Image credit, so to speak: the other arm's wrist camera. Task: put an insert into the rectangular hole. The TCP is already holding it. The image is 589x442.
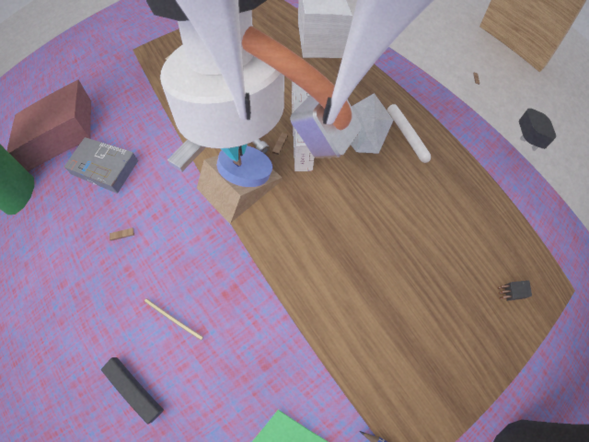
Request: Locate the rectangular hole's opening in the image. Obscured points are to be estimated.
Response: [236, 163]

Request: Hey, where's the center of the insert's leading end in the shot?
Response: [237, 163]

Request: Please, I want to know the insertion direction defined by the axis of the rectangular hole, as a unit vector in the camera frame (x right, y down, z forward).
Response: [-0.34, 0.66, 0.68]

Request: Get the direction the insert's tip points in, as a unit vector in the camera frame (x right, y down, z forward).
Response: [-0.03, 0.44, 0.90]

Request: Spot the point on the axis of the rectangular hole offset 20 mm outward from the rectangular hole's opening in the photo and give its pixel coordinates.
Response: [242, 145]

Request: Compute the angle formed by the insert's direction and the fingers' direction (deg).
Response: 0°

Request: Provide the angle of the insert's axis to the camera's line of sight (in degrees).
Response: 37°

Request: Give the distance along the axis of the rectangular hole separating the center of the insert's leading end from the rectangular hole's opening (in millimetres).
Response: 1.1 mm

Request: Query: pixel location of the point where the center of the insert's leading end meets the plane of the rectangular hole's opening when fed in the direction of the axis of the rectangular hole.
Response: [237, 164]
